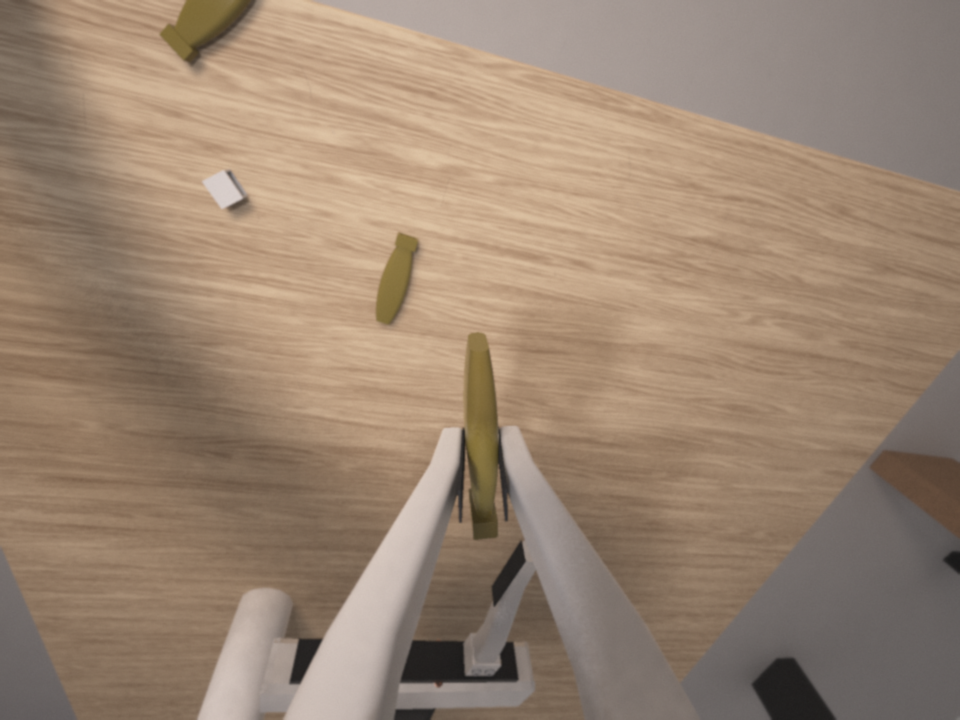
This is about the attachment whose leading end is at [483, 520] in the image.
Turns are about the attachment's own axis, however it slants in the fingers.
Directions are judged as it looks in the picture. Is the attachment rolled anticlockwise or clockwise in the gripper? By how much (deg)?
Anticlockwise, 6°

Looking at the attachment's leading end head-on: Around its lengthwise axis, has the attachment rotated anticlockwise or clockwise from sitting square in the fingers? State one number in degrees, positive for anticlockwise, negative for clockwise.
-6

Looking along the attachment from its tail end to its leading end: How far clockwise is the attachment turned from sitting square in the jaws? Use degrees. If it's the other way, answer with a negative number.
-6
